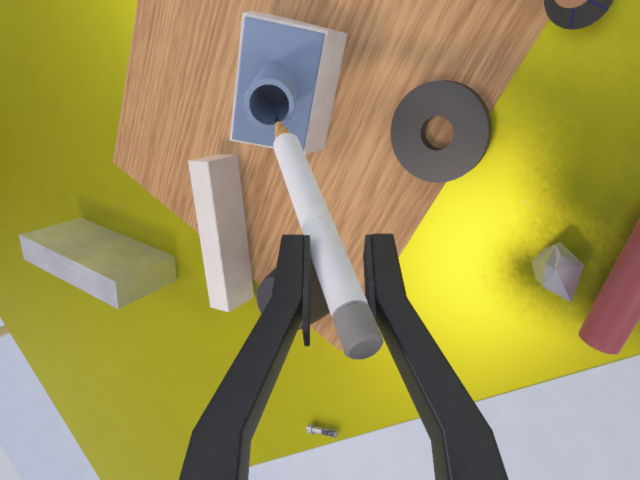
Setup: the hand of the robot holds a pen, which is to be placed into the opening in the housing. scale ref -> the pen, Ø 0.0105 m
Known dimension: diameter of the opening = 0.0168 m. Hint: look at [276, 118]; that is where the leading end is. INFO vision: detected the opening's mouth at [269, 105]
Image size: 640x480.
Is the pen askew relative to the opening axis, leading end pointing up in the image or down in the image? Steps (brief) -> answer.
Leading end at [276, 118]
50 mm back along its center line: [303, 188]
If it were straight, that would be at [266, 153]
The difference has a component of 38.3 px down in the image
At about 2.8 px/mm, that's 38.3 / 2.8 = 13.7 mm
Its rear end leans asin(13.7 / 50) = 16° that way, so its leading end points up in the image
Answer: Up
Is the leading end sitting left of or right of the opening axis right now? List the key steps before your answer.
Leading end at [276, 118], opening at [269, 105]
Gap along the axis ≈ 0.3 mm
Pushed straight in, it lands at [276, 118]
Its miss has a component of 6.4 px right
Scale that way ≈ 2.36 px/mm
Offset = 6.4 / 2.36 = 2.7 mm
Answer: Right
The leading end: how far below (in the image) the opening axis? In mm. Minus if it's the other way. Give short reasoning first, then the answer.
Leading end at [276, 118], opening at [269, 105]
Gap along the axis ≈ 0.3 mm
Pushed straight in, it lands at [276, 118]
Its miss has a component of 13.2 px down in the image
Scale that way ≈ 2.4 px/mm
Offset = 13.2 / 2.4 = 5.5 mm
Answer: 5.5
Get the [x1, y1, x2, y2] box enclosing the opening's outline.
[249, 84, 289, 124]
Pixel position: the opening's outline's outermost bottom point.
[270, 125]
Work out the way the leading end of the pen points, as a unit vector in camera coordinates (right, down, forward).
[-0.26, -0.68, 0.69]
